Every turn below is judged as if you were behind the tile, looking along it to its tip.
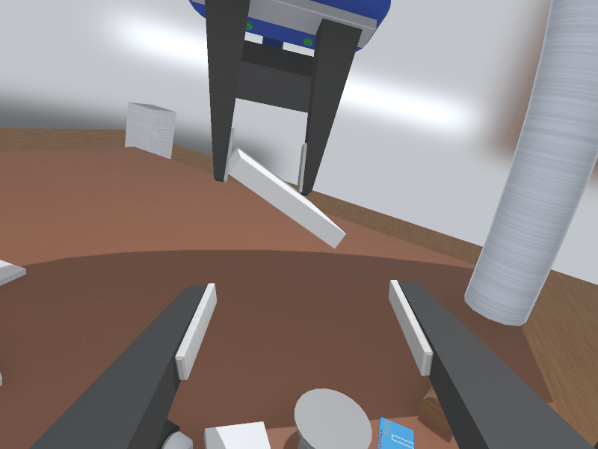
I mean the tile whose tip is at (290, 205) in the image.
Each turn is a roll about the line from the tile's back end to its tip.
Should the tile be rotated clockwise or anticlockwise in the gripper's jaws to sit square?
clockwise
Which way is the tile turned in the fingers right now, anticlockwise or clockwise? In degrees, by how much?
26° anticlockwise
